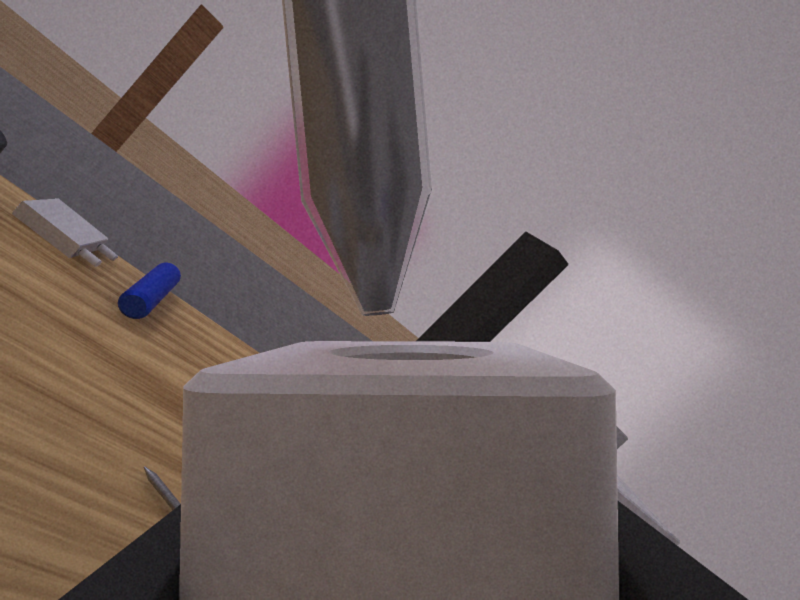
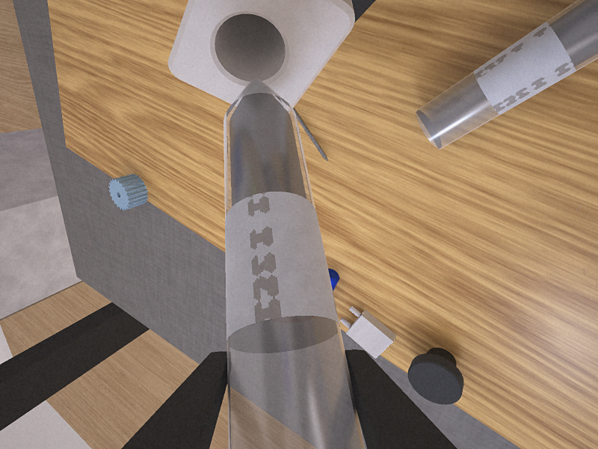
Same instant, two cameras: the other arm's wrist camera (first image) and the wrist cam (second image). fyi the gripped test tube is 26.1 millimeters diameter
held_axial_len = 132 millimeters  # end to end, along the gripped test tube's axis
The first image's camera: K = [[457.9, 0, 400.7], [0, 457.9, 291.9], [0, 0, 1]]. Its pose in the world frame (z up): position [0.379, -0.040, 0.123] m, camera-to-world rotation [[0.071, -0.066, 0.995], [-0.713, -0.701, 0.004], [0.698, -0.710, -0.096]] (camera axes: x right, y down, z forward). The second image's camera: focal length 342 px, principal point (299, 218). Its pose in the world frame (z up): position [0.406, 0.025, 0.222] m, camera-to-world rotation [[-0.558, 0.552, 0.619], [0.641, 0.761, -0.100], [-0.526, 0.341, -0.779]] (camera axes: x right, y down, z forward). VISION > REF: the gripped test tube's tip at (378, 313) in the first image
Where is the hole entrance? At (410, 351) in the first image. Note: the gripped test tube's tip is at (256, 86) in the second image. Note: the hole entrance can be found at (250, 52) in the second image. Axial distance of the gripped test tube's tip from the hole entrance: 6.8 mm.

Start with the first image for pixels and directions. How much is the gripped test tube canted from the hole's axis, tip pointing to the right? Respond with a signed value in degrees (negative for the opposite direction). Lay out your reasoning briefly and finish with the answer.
Tip at (378, 313)
50 mm back along its center line: (355, 62)
If it were straight, that would be at (378, 71)
The difference has a component of 22.5 px to the left
At about 4.95 px/mm, that's 22.5 / 4.95 = 4.5 mm
Its rear end leans asin(4.5 / 50) = 5° that way, so its tip points to the right
Final answer: 5
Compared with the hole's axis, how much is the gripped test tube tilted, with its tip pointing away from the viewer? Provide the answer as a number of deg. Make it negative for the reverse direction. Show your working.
If it were straight, the gripped test tube would be seen about 89° from end-on
It's seen about 85° from end-on
Its rear end leans 89 - 85 = 4° toward the viewer, so its tip points away from the viewer
Final answer: 4
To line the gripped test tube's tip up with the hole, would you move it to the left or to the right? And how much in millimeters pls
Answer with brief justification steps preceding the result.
Tip at (378, 313), hole at (410, 351)
Gap along the axis ≈ 6.8 mm
Pushed straight in, it lands at (377, 347)
Its miss has a component of 32.9 px to the left
Scale that way ≈ 5.17 px/mm
Offset = 32.9 / 5.17 = 6.4 mm
Final answer: right, 6.4 mm
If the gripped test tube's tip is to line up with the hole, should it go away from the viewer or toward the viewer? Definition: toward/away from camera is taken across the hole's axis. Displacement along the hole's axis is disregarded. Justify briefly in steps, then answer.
The first image: tip at (378, 313), hole at (410, 351)
The second image: tip at (256, 86), hole at (250, 52)
Let g be the gap along the axis, d the offset away from the first image's camera, and s the offset to the right in the first image
s ≈ -6.4 mm
In the first image it looks 7.5 mm out along the axis: 1.0 g + 0.09 d = 7.5
In the second image it looks 11.5 mm out along the axis: 0.51 g + 0.82 d - 0.25 s = 11.5
Solving: g = 6.8 mm, d = 7.8 mm
Final answer: toward
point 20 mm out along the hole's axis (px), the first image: (411, 243)
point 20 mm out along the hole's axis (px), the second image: (246, 84)
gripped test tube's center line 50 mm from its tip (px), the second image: (267, 180)
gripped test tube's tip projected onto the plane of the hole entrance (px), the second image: (257, 76)
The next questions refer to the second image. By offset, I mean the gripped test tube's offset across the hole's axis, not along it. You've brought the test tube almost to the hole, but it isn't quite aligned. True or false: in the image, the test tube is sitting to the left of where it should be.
False
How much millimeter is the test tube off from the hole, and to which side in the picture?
3.7 mm to the right
